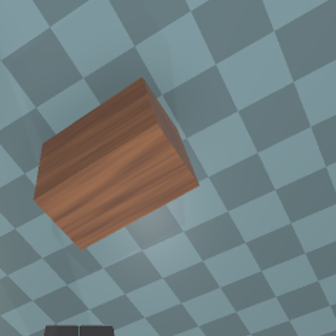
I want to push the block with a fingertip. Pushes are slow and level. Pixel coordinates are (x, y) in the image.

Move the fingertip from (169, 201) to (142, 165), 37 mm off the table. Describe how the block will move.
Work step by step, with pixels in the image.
In the image, it goes mostly up.
The center of mass is at (112, 162).
The push's line passes right of the center of mass.
Pushing up, right of the center of mass, turns it counterclockwise.
Answer: It slides, and turns counterclockwise by about 25° (seen from above).
